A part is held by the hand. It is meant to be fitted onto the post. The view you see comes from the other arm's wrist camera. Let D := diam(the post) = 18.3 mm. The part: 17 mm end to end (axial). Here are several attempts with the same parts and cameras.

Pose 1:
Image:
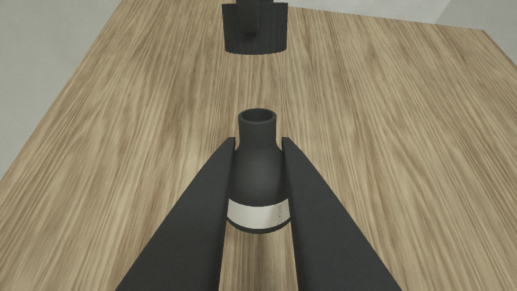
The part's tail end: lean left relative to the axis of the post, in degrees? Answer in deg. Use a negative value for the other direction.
0
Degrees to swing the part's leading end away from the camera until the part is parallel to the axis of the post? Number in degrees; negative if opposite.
0
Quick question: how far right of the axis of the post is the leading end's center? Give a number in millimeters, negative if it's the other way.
0
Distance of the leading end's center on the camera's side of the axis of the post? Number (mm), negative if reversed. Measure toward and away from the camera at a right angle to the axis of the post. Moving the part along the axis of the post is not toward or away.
0
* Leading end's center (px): (255, 49)

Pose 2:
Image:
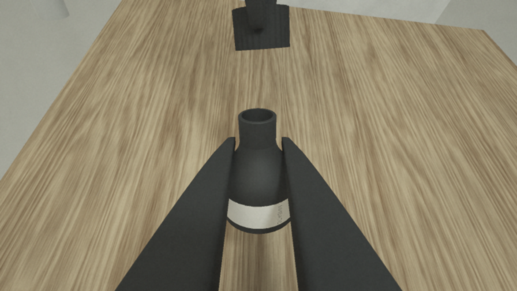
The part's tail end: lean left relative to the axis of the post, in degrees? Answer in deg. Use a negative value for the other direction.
3
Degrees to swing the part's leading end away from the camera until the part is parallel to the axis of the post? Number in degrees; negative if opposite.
9
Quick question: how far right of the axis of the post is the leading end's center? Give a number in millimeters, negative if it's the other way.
3
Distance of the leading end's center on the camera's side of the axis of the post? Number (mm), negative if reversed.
-14
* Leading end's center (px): (262, 48)

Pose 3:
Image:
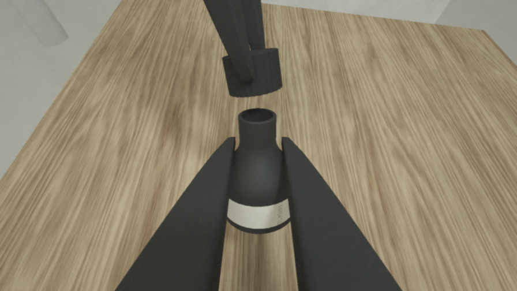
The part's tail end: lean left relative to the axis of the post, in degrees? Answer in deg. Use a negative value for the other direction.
8
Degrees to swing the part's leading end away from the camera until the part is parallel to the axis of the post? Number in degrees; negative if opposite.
5
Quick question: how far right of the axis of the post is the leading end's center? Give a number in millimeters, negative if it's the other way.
0
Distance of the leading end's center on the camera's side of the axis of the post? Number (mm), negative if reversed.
-6
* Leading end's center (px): (255, 89)

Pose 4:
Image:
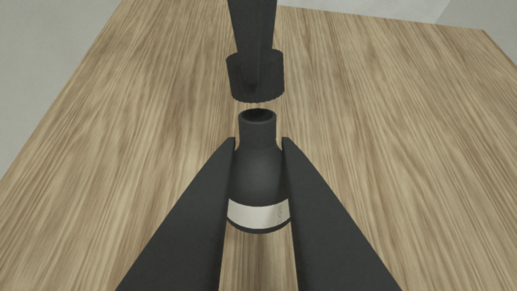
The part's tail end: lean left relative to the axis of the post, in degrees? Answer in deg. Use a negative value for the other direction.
4
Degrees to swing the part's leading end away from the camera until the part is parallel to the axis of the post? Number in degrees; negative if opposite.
-5
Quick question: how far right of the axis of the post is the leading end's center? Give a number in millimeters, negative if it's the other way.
1
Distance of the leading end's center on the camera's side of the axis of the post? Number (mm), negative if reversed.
-7
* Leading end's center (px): (257, 91)
